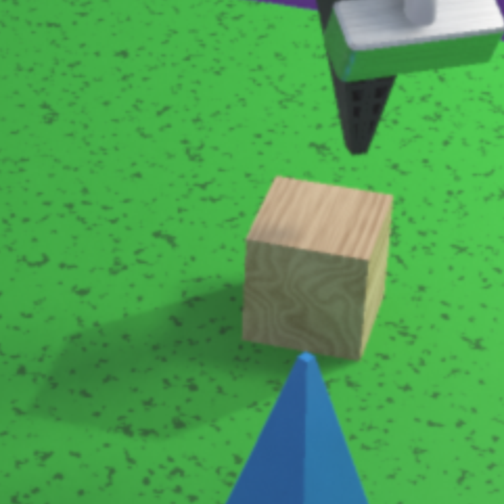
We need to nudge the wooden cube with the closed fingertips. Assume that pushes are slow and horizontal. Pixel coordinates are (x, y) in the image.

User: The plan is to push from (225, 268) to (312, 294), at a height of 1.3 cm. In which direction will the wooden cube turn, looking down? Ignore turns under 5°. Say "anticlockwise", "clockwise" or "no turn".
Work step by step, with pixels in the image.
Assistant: In the image, it goes mostly right.
The center of mass is at (317, 267). Projected to the push's height, it's at (315, 295).
The push's line passes through the center of mass.
Pushing right, through the center of mass, slides it with almost no turn.
Answer: no turn
